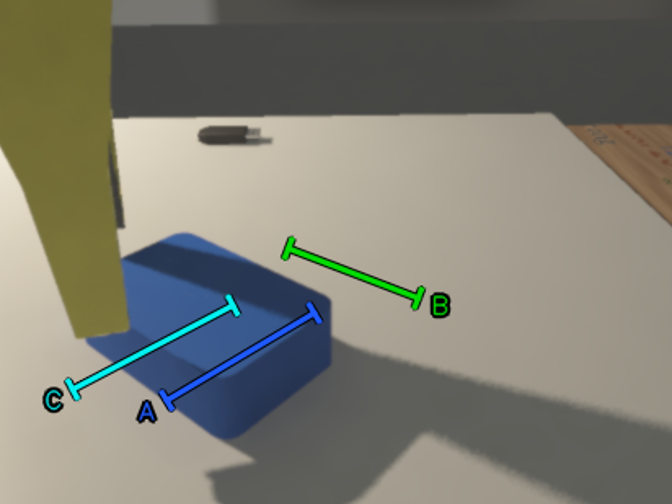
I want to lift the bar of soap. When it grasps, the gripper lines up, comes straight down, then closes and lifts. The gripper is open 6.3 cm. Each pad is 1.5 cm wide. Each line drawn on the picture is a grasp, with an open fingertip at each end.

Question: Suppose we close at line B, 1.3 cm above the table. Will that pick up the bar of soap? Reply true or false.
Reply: false
